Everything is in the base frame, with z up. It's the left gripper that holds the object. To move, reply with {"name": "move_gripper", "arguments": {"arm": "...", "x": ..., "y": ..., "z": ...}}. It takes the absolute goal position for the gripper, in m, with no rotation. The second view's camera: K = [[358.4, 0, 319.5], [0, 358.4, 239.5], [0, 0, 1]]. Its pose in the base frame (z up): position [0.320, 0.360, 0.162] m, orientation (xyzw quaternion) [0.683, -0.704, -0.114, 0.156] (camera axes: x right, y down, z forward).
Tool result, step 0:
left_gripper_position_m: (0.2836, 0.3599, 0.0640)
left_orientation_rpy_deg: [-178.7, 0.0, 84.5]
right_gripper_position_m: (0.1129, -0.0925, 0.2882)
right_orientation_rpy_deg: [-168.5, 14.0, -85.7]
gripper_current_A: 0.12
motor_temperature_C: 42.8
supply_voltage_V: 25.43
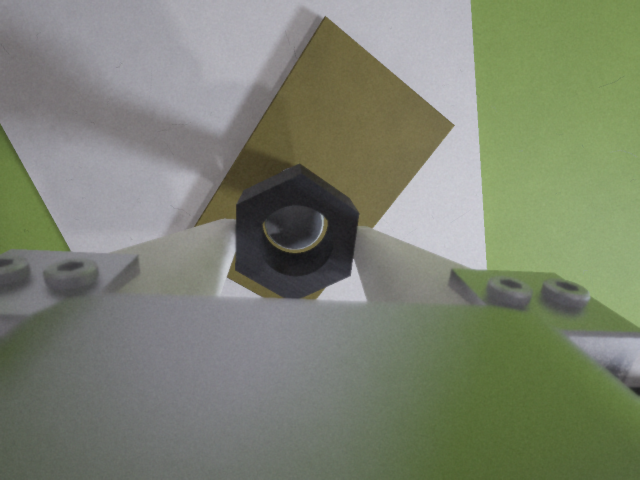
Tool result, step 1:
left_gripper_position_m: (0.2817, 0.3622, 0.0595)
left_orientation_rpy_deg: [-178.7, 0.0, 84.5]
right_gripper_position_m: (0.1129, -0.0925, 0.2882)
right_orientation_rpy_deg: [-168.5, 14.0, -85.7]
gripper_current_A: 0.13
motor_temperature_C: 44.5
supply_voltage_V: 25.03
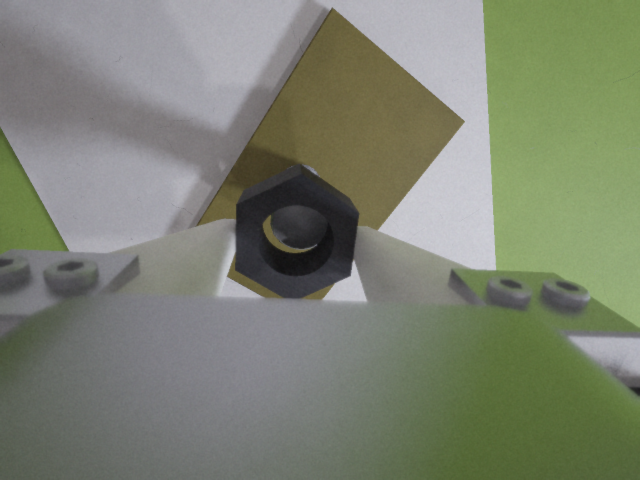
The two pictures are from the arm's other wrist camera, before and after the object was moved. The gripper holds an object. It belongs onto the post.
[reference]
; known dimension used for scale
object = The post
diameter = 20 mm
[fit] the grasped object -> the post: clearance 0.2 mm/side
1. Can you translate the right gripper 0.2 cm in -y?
{"name": "move_gripper", "arguments": {"arm": "right", "x": 0.1129, "y": -0.0945, "z": 0.2882}}
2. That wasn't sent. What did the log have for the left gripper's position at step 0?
(0.2836, 0.3599, 0.0640)
